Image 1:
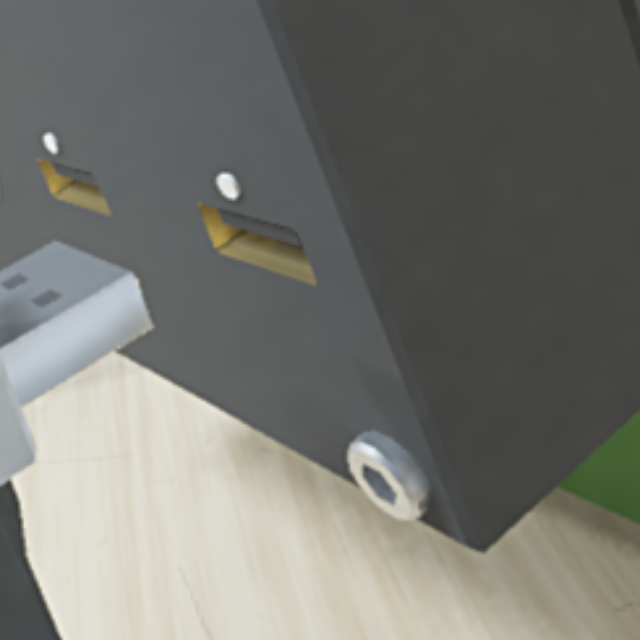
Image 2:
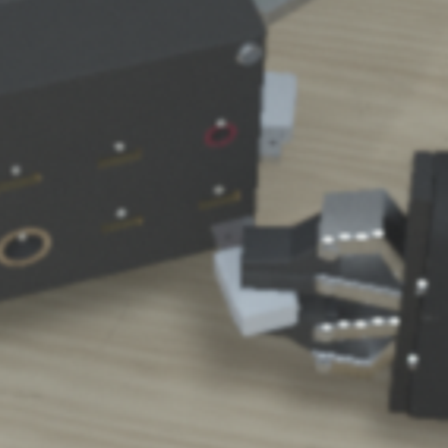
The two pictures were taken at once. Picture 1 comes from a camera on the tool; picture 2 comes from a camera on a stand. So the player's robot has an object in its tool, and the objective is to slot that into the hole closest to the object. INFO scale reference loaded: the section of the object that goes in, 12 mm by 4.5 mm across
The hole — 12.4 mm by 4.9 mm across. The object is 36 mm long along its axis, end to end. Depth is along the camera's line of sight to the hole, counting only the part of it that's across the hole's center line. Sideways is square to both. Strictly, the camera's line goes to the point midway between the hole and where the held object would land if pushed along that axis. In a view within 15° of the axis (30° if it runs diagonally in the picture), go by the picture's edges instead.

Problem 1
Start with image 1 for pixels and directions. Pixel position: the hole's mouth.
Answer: [253, 241]

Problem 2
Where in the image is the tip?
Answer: [103, 280]

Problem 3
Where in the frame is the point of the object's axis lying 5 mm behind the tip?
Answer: [48, 312]

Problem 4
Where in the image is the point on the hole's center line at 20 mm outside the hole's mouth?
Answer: [54, 379]

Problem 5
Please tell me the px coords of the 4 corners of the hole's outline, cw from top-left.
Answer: [196, 202], [296, 230], [318, 286], [217, 252]

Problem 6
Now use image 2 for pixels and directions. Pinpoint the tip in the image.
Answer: [231, 225]

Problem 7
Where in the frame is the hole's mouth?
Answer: [218, 200]

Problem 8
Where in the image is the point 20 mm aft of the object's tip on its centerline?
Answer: [252, 276]

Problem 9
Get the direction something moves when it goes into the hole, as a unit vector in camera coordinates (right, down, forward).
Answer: [-0.30, -0.82, 0.49]

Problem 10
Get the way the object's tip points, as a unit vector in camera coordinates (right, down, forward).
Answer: [-0.29, -0.80, 0.53]

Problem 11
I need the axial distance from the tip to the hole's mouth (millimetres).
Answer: 13.1

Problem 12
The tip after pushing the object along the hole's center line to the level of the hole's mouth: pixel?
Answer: [217, 191]

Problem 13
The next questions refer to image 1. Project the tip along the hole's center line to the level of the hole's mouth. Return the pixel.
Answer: [232, 194]

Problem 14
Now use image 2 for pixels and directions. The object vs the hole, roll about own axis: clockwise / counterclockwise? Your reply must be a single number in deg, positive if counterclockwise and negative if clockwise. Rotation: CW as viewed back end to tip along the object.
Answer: 1

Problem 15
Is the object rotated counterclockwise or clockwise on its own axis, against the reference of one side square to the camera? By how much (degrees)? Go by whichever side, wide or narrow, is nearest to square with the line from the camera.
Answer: Hard to tell from this view: somewhere between 22 degrees clockwise and 8 degrees counterclockwise. I'd look again from closer, or from another side.

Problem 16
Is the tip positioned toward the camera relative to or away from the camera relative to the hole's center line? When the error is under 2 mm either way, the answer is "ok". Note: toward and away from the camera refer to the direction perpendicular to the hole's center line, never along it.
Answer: Toward

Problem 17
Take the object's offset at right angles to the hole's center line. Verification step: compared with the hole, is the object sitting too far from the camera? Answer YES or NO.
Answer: NO

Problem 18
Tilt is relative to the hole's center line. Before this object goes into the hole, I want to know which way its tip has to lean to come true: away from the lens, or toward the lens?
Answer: Toward the lens

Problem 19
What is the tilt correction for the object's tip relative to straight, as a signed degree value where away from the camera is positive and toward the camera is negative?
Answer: -3°
